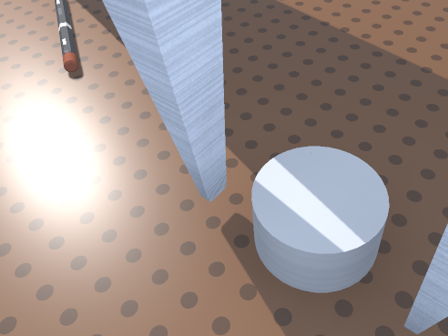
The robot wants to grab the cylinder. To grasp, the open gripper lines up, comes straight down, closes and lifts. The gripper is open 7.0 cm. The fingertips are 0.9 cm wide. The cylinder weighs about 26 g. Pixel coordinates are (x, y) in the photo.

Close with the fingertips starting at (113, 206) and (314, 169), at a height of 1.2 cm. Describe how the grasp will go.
A finger hits the cylinder on the way in.
